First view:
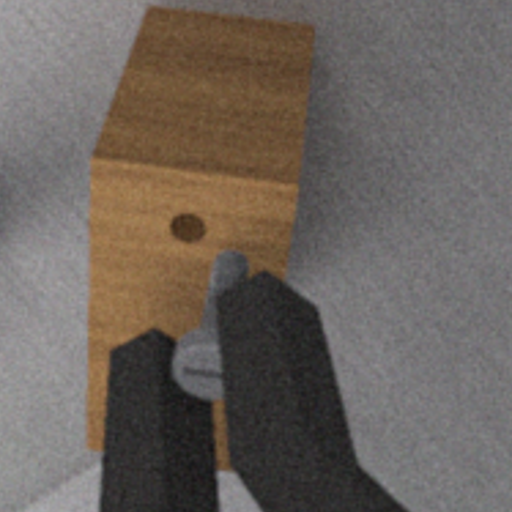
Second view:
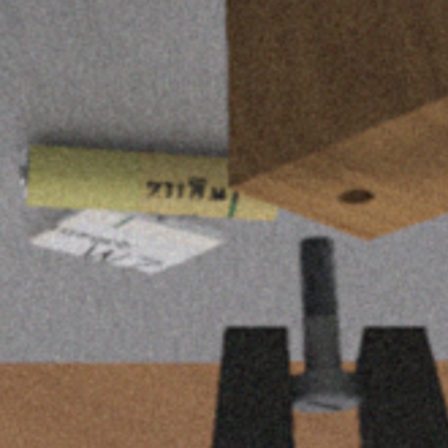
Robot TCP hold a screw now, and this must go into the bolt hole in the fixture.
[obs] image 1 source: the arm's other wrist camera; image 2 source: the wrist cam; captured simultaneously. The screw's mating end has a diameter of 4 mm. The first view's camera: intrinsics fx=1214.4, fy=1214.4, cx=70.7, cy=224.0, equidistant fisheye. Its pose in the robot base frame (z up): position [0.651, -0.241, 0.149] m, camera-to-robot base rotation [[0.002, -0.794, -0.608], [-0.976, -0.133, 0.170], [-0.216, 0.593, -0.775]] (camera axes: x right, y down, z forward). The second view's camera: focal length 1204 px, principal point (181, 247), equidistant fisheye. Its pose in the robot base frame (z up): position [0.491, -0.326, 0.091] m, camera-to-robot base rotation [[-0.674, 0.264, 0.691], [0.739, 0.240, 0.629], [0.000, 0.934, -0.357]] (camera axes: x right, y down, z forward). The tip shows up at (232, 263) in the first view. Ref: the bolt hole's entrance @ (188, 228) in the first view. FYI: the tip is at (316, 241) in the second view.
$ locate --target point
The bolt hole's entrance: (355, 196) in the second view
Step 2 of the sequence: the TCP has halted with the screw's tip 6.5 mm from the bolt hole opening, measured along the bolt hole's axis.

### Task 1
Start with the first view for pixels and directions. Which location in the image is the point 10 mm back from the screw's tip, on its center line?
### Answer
(219, 323)
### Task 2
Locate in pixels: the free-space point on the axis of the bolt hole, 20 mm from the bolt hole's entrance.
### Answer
(160, 345)
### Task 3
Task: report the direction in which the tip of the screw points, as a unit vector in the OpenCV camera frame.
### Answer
[0.23, -0.60, 0.77]
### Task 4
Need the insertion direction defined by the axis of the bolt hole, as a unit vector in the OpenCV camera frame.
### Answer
[0.22, -0.59, 0.78]
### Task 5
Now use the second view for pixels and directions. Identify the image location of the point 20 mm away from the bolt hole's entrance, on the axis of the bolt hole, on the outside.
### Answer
(364, 373)
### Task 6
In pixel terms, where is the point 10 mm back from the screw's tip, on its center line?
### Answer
(321, 333)
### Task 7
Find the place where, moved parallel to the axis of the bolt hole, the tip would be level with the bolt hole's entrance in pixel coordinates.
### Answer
(313, 185)
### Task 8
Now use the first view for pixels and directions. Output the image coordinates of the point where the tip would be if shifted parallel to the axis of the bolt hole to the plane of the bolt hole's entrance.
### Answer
(238, 227)
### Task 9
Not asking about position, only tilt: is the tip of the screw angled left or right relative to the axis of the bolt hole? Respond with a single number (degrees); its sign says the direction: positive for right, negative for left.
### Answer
1
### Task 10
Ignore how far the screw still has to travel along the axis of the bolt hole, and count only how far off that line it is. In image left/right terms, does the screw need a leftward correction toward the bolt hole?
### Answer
Yes
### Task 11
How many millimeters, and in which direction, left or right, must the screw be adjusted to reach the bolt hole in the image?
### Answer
6 mm, left
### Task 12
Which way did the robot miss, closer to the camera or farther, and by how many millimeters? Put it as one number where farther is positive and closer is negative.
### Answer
-2 mm
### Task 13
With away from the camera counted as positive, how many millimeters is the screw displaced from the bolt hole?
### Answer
-2 mm
